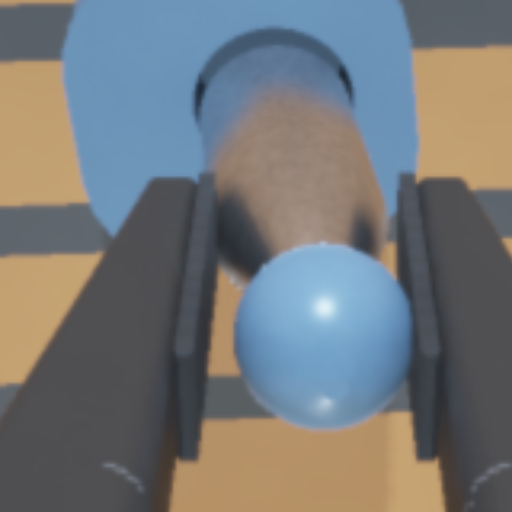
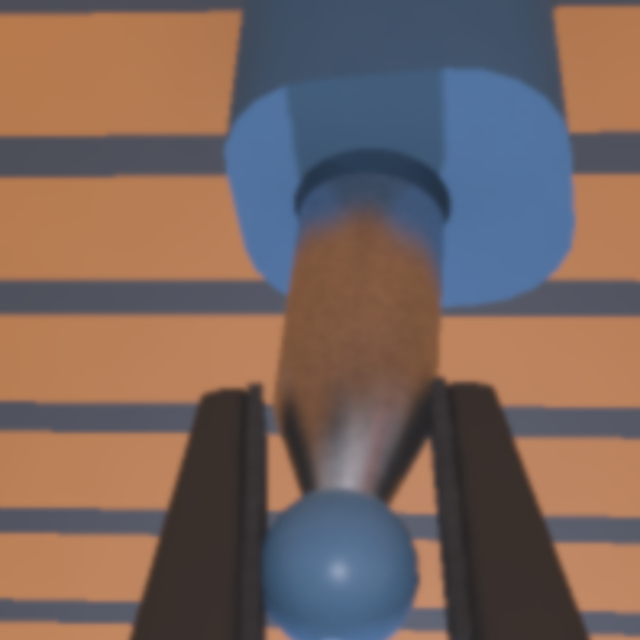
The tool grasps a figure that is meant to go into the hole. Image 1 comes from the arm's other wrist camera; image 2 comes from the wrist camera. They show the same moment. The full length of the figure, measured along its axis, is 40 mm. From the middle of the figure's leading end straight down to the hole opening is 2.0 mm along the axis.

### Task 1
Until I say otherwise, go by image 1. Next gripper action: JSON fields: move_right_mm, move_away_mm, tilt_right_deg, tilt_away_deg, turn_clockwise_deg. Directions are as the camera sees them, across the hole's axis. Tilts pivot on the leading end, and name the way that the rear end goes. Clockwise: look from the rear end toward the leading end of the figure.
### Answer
{"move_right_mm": 0.0, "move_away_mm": -0.1, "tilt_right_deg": -3, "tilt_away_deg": 0, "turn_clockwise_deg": 0}
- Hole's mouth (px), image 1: (273, 103)
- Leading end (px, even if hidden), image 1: (274, 113)
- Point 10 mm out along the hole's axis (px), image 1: (278, 155)
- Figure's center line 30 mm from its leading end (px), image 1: (316, 301)
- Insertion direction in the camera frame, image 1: [-0.06, -0.41, 0.91]
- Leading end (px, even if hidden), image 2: (371, 221)
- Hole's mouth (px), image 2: (372, 206)
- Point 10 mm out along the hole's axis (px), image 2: (370, 291)
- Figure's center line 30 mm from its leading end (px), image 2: (343, 520)
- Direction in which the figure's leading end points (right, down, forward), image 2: [0.12, -0.64, 0.76]
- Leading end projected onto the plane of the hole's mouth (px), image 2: (372, 205)
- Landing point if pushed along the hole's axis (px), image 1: (273, 104)
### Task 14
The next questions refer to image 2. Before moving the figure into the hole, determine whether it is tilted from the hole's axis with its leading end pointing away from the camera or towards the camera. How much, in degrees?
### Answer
Towards, 1°
